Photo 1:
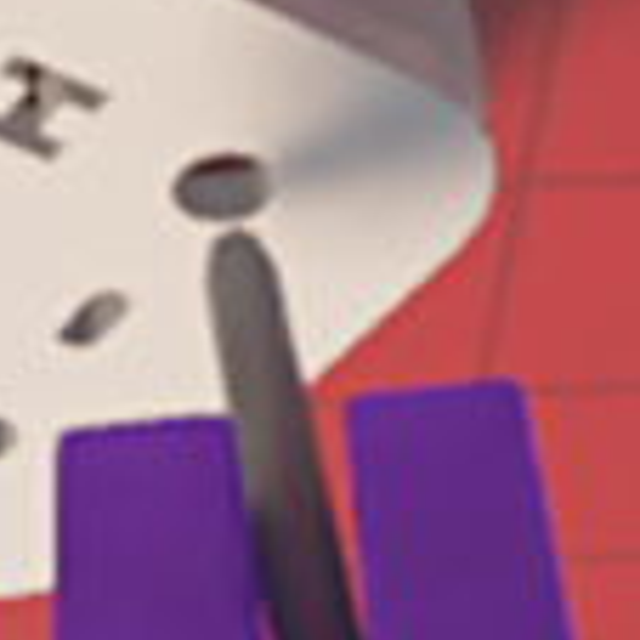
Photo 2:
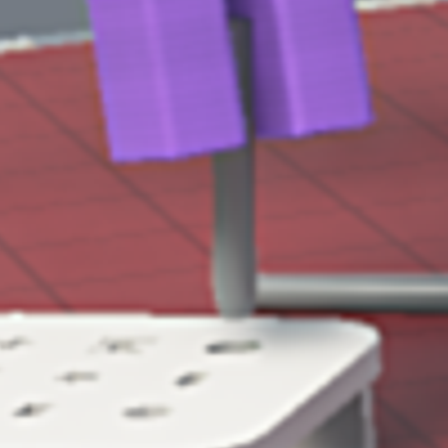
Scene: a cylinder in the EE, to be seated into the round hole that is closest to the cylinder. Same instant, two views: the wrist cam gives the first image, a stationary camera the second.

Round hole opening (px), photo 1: (223, 188)
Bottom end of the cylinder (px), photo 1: (234, 247)
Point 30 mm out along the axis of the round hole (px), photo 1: (274, 603)
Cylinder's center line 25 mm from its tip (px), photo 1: (304, 581)
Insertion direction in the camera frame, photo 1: [-0.12, -0.78, 0.61]
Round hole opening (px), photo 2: (232, 347)
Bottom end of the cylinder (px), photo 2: (236, 317)
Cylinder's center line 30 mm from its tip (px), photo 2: (231, 57)
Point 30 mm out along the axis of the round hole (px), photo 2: (216, 92)
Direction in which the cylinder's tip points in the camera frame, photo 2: [0.03, 0.97, 0.24]
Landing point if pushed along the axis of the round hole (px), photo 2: (238, 349)
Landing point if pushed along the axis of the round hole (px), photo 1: (228, 200)
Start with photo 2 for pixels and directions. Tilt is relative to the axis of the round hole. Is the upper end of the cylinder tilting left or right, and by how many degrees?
Right, 3 degrees
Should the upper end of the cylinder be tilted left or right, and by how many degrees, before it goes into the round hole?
Left, 3 degrees
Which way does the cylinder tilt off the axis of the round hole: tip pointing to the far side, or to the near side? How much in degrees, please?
Near side, 3°
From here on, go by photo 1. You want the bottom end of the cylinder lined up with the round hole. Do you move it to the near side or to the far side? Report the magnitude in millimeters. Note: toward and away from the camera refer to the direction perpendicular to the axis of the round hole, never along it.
Near side, 1 mm
